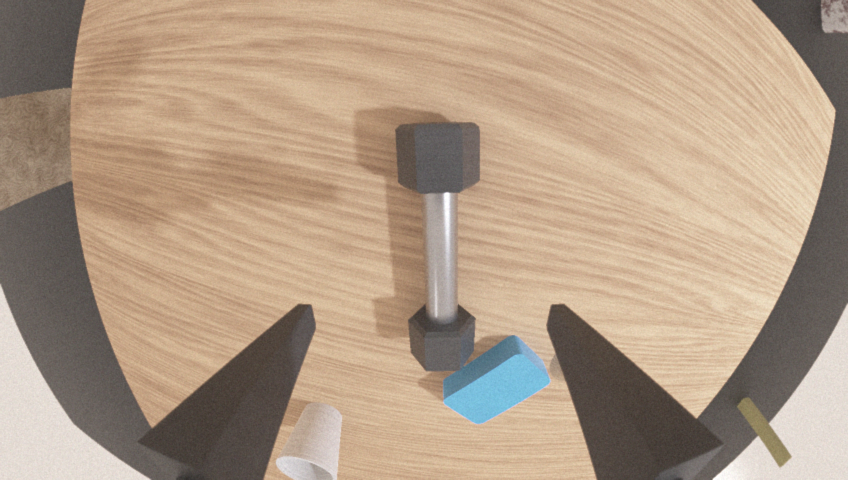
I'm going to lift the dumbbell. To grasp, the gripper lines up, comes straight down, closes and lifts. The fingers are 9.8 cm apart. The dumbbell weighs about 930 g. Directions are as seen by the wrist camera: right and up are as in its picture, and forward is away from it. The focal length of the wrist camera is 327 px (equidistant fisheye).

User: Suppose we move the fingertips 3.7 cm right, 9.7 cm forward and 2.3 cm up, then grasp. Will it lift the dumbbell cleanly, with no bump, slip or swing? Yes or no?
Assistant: Yes
